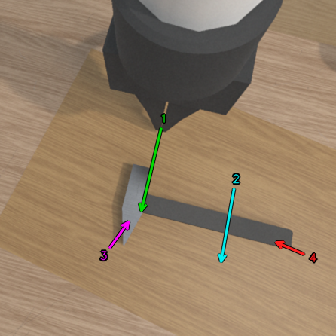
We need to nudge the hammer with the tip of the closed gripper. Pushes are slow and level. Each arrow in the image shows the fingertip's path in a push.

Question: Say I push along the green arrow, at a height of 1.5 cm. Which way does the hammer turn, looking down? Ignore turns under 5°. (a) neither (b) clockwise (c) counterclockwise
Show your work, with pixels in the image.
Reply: The push goes from [161, 128] to [141, 210].
In the image, it goes mostly down.
The center of mass is at [144, 200].
The push's line passes through the center of mass.
Pushing down, through the center of mass, slides it with almost no turn.
Answer: a
